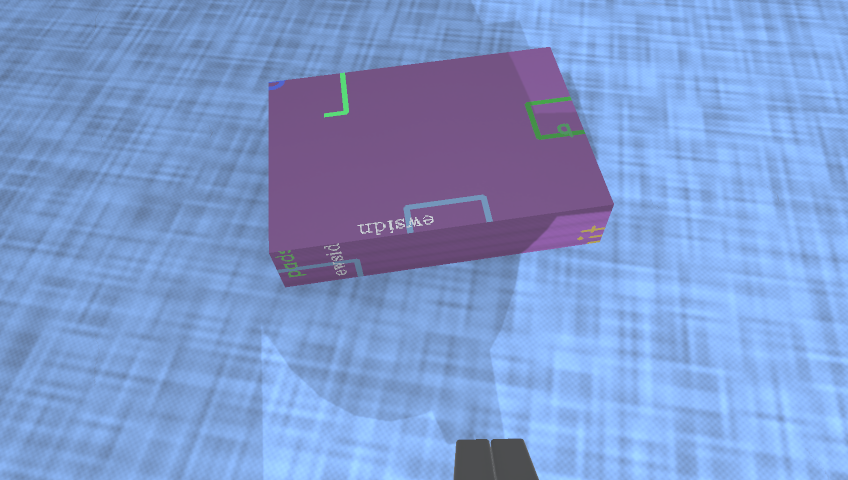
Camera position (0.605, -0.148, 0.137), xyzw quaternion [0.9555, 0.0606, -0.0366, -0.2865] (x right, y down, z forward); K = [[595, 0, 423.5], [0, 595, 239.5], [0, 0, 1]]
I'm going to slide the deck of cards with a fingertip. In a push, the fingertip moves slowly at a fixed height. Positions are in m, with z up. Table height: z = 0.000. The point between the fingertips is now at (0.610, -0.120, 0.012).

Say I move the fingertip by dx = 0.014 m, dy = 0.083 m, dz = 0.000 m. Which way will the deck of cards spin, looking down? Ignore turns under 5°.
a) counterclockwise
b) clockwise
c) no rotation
a
